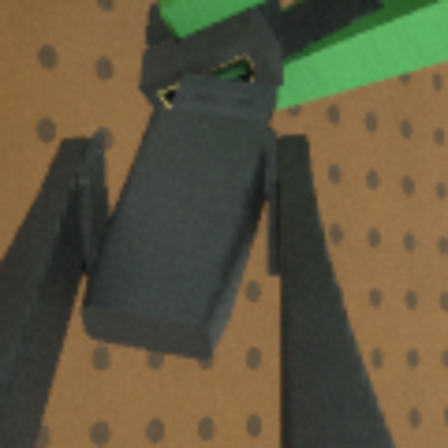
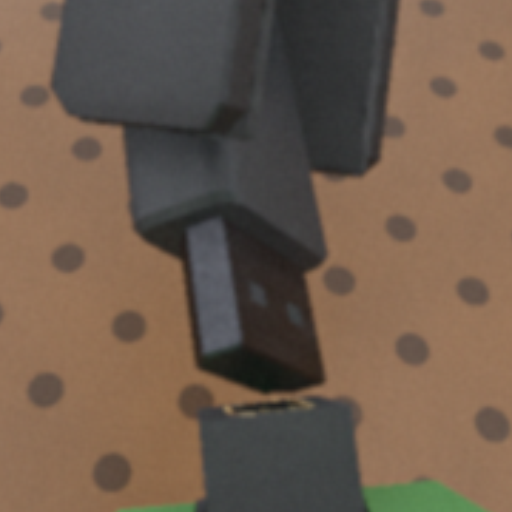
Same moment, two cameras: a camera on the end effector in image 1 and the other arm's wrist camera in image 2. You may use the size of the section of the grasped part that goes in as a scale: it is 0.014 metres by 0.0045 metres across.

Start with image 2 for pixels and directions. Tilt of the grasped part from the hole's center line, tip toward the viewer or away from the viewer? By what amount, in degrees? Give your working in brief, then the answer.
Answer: If it were straight, the grasped part would be seen about 89° from end-on
It's seen about 105° from end-on
Its back end leans 105 - 89 = 16° away from the viewer, so its tip points toward the viewer
=> 16° toward
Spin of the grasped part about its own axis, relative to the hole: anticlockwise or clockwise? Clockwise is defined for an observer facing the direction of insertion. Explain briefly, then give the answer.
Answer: Across its tip, its midline runs from (229, 384) to (288, 366)
Matched to the hole, that would run from (225, 380) to (290, 370)
So it's rolled about 27° clockwise
=> clockwise
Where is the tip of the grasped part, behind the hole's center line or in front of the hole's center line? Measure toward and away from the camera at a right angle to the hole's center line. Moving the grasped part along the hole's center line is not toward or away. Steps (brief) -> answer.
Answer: Image 2: tip at (258, 375), hole at (265, 406)
Image 1: tip at (231, 89), hole at (210, 87)
Let g be the gap along the axis, d the offset away from image 2's camera, and s the offset to the right in image 2
s ≈ -0.2 mm
In image 2 it looks 2.0 mm out along the axis: 1.0 g + 0.05 d = 2.0
In image 1 it looks 3.1 mm across the axis (right is positive): -0.88 d - 0.48 s = 3.1
Solving: g = 2.2 mm, d = -3.4 mm
=> in front
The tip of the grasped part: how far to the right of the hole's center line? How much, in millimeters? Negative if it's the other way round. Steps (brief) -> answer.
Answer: Tip at (258, 375), hole at (265, 406)
Gap along the axis ≈ 2.2 mm
Pushed straight in, it lands at (262, 409)
Its miss has a component of 3.4 px to the left
Scale that way ≈ 14.48 px/mm
Offset = 3.4 / 14.48 = 0.2 mm
=> -0.2
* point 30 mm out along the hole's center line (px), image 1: (202, 223)
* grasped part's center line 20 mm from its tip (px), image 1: (195, 192)
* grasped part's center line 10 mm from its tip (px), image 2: (235, 237)
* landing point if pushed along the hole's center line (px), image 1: (232, 80)
